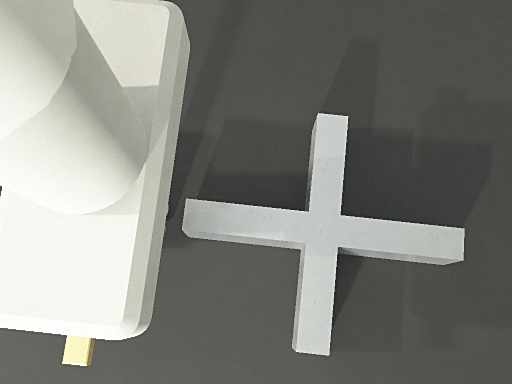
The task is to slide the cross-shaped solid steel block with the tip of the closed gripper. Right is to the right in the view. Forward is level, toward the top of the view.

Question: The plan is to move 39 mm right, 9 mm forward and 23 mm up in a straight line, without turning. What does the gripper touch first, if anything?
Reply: The cross-shaped solid steel block
